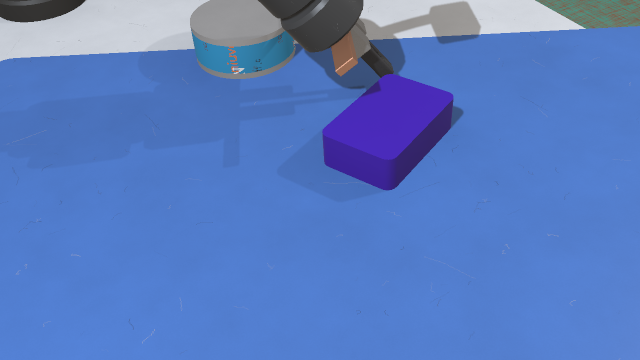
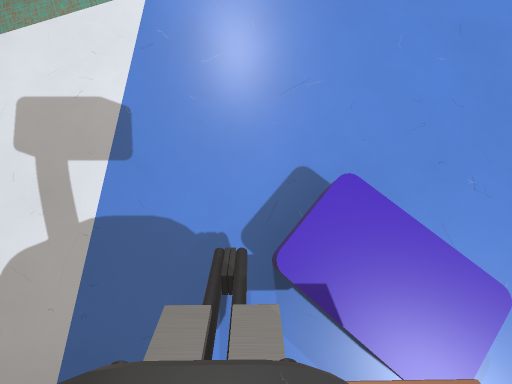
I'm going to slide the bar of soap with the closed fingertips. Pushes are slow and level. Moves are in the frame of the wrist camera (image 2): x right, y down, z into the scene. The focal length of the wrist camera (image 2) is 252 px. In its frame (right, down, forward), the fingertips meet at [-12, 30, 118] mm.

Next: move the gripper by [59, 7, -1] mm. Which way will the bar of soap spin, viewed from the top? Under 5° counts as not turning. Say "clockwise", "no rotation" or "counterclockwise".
no rotation
